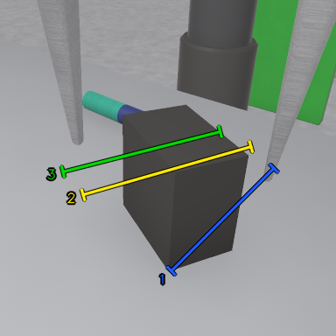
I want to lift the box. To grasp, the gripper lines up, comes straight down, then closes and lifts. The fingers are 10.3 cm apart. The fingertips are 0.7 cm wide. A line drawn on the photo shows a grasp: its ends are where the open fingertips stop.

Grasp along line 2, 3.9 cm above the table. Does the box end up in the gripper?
Yes
